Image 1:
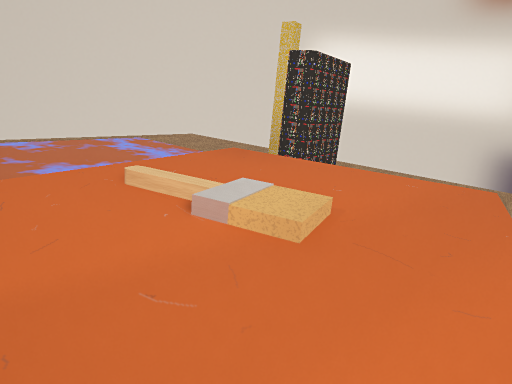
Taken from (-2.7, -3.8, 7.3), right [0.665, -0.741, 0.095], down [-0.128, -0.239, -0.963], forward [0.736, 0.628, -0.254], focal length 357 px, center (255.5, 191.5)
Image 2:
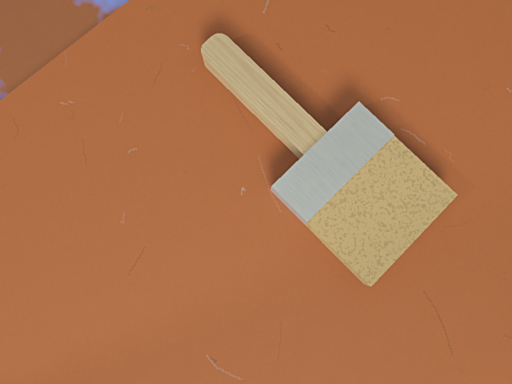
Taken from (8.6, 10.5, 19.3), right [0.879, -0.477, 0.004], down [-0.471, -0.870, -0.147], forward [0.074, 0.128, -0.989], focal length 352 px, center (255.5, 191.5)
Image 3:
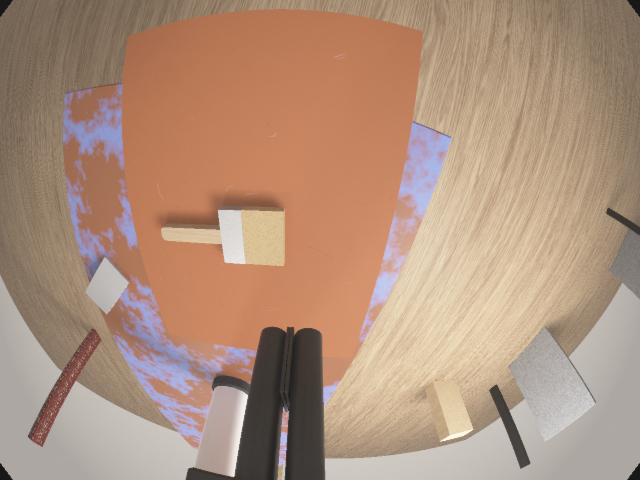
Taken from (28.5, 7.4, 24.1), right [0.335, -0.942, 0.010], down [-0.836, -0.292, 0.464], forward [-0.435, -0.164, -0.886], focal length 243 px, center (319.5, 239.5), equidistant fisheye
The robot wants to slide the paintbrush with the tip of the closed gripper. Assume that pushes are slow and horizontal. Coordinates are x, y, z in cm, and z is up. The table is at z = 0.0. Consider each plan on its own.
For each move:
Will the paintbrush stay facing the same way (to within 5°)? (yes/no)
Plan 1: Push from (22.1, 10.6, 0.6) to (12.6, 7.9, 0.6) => no
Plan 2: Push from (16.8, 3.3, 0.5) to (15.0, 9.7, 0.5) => yes
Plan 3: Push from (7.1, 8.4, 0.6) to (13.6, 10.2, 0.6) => no
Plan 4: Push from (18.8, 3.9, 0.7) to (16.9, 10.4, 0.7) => no
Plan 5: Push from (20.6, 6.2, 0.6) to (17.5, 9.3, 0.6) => yes
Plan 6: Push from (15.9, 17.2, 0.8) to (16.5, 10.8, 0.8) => no
